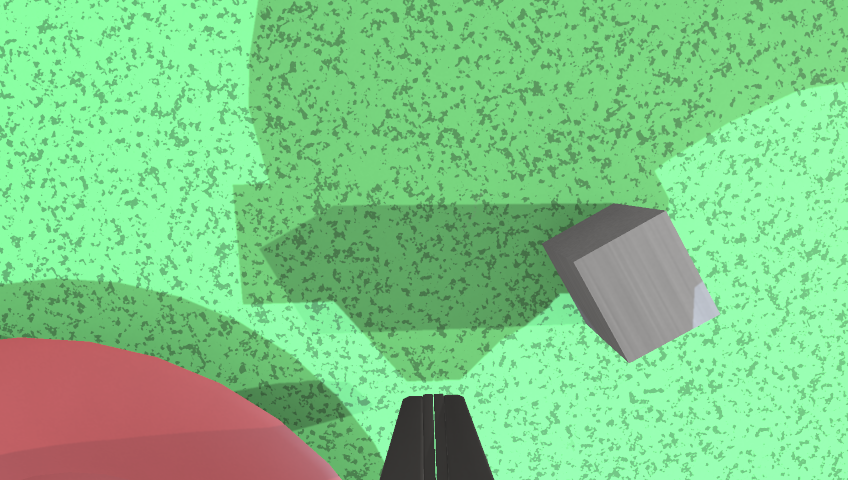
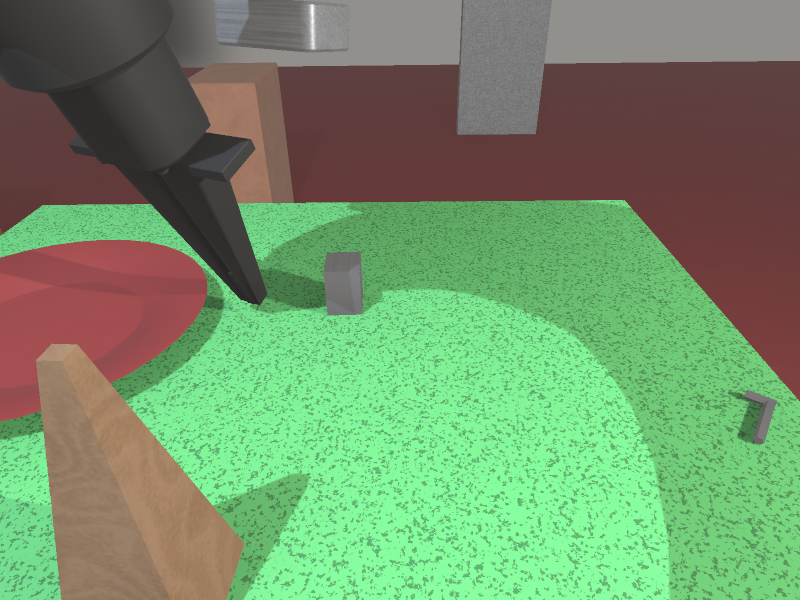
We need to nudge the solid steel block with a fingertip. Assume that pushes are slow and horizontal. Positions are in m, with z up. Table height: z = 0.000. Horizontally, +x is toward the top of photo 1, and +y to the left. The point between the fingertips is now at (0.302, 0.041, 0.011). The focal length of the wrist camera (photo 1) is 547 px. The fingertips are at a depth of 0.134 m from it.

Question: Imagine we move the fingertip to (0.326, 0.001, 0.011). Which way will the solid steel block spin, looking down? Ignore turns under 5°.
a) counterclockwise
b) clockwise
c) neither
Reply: a

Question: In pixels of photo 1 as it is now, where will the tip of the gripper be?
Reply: (599, 308)

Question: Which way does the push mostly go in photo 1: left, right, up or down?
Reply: right

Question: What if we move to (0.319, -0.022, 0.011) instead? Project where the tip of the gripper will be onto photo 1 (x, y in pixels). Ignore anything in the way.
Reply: (692, 337)
